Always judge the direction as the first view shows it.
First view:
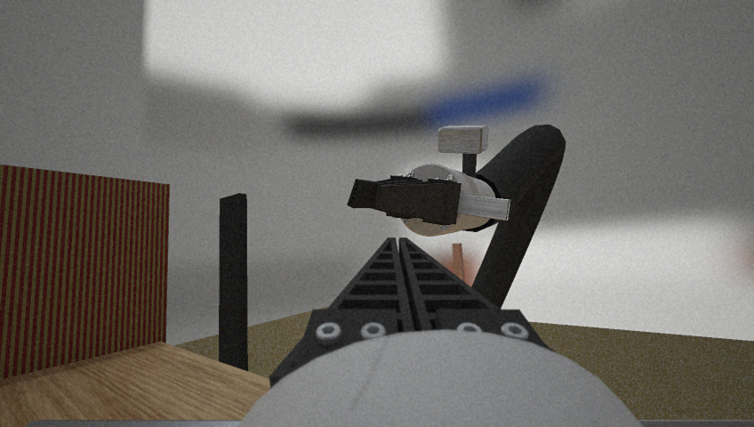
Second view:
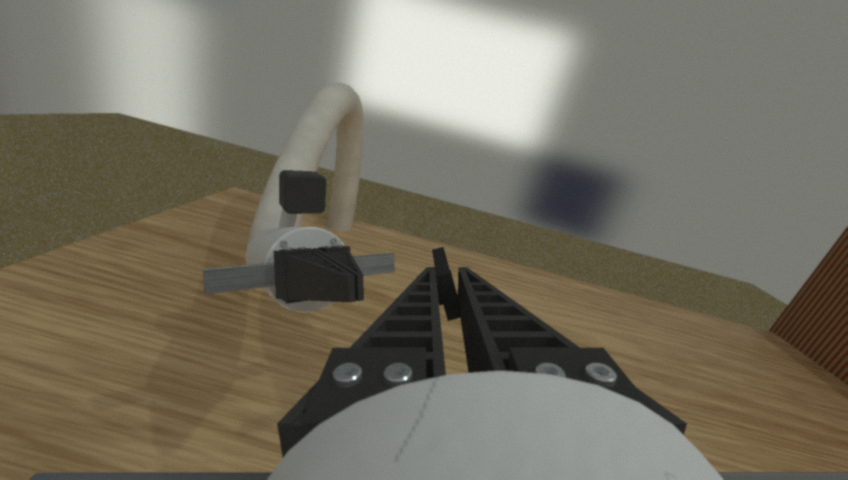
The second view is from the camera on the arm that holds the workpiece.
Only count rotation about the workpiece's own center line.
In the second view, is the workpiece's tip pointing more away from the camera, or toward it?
Away
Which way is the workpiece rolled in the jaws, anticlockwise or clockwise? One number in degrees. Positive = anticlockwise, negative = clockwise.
-15
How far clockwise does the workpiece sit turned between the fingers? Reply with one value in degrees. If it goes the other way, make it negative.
+15
